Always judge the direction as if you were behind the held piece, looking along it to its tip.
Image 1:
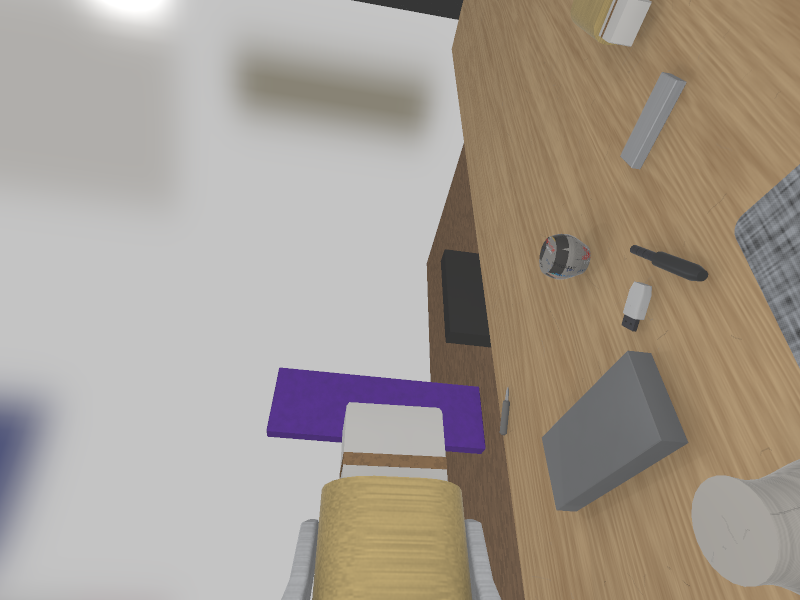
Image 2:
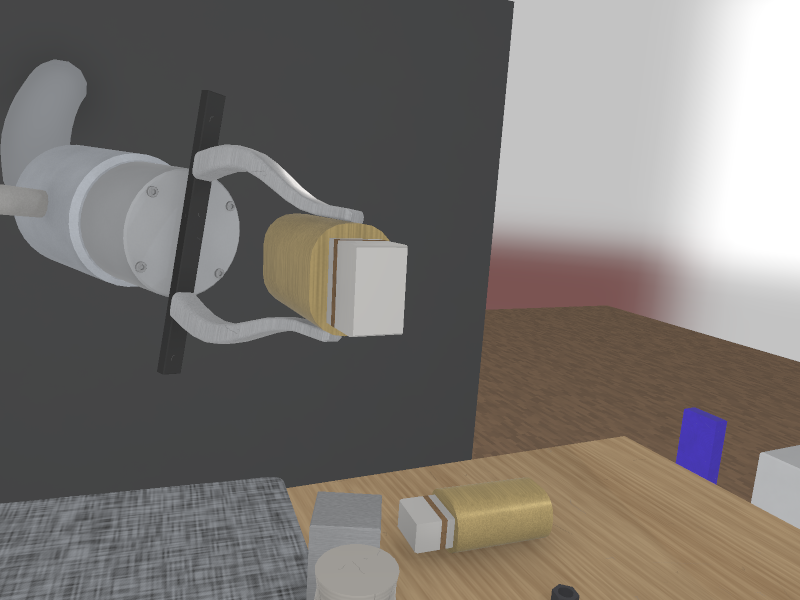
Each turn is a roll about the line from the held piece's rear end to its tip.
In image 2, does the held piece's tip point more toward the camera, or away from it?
Toward
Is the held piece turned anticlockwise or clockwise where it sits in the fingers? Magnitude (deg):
Clockwise, 9°
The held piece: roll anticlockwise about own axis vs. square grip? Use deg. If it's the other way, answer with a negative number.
-9
